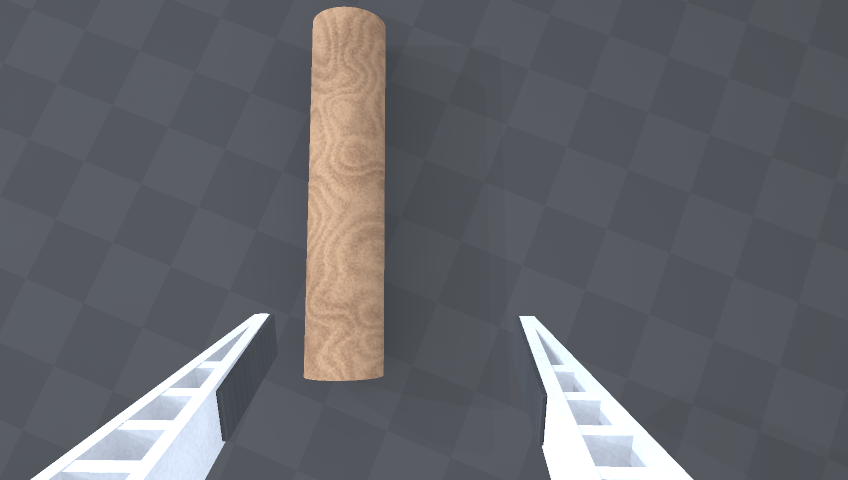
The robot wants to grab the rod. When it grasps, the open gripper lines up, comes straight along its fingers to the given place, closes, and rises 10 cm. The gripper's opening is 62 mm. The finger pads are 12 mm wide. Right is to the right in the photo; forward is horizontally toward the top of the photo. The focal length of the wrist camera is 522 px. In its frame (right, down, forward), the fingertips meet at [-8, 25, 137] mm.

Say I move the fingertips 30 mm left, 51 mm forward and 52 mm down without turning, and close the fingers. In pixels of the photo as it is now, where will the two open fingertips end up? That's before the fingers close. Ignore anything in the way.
[242, 191] and [407, 192]

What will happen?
It's held firmly, and lifts cleanly.

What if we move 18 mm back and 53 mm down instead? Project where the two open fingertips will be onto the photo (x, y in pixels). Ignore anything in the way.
[318, 380] and [491, 382]

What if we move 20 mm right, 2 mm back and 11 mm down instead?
[358, 341] and [580, 343]
